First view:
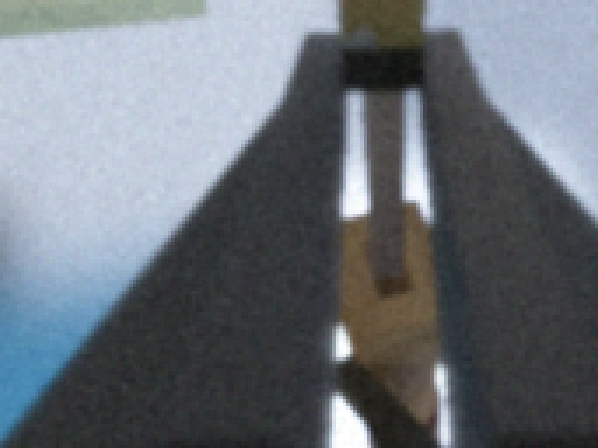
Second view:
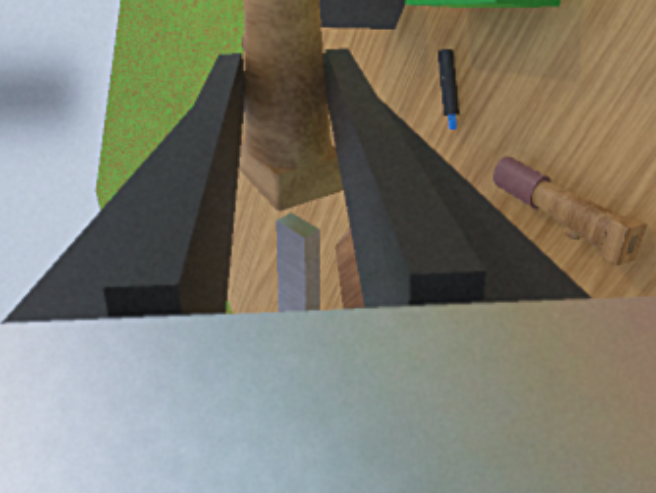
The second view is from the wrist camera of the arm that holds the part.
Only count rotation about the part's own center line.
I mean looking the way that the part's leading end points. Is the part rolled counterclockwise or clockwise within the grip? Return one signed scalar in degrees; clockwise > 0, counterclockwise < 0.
-26.4
